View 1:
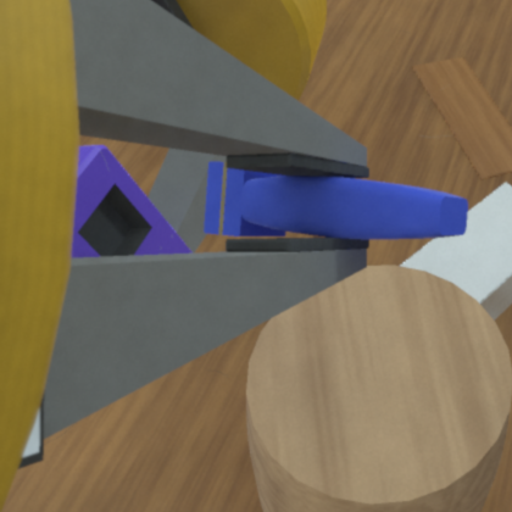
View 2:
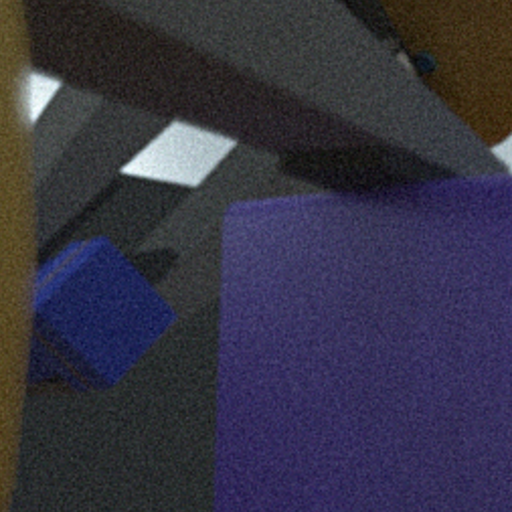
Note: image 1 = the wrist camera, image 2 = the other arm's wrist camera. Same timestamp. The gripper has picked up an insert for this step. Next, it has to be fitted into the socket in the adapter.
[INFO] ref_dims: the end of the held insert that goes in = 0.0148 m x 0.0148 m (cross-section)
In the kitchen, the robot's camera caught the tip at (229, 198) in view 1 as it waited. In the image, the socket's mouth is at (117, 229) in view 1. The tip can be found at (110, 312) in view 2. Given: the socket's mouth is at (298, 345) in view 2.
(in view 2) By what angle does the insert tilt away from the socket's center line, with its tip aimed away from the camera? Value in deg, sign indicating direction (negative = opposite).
-6.3

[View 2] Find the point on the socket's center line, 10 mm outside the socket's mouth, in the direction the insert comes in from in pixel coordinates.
(242, 347)

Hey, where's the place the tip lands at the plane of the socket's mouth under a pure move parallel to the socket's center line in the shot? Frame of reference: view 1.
(113, 203)

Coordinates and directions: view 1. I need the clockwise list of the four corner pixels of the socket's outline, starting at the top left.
(114, 182), (152, 227), (119, 276), (77, 232)

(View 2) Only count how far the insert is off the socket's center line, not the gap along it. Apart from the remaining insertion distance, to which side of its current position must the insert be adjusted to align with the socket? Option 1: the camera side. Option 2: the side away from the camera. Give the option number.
2

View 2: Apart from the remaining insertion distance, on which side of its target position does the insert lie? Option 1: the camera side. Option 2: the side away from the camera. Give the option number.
1

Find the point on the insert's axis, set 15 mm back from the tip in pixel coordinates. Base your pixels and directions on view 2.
(54, 320)

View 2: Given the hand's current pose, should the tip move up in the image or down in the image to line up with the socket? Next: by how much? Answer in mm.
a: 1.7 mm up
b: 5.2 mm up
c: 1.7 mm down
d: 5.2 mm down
d

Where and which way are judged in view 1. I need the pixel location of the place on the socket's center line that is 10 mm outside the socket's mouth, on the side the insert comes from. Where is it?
(152, 228)

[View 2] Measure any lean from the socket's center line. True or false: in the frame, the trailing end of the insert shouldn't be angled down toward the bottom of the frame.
True

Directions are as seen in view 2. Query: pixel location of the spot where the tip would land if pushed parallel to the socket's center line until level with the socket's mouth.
(276, 304)

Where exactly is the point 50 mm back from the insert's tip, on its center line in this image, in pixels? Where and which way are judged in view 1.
(440, 215)
